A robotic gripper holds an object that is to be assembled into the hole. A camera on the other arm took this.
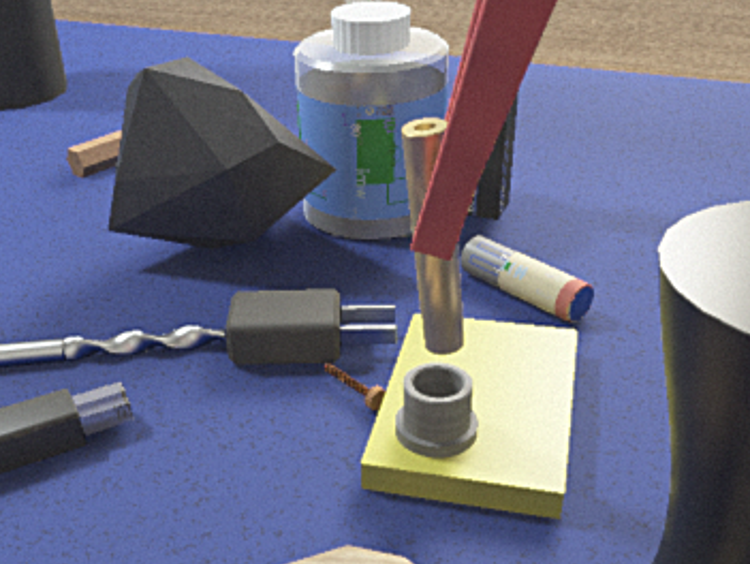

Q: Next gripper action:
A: Tilt the object's back end 6° right, pivoting on its lower end. Shift the object 1.3 mm left. Then slide it straight in.

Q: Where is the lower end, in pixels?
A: [444, 343]

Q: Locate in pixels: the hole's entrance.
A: [438, 381]

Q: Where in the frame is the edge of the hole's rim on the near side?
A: [437, 396]

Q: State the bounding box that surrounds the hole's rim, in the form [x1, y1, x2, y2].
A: [412, 366, 463, 396]

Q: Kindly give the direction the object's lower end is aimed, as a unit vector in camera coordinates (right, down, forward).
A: [0.15, 0.81, 0.57]

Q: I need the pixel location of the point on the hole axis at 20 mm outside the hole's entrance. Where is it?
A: [440, 317]

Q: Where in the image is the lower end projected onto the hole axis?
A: [439, 343]

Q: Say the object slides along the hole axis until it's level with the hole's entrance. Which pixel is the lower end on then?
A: [442, 382]
